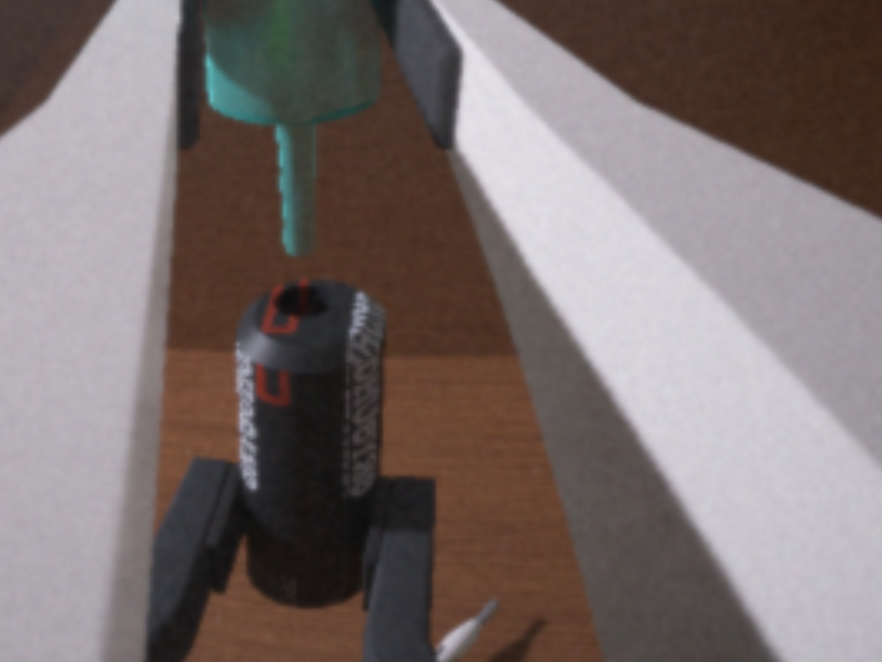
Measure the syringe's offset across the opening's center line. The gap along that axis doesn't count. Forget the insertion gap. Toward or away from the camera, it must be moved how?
Toward the camera
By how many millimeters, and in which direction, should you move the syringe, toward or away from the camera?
3.2 mm toward the camera
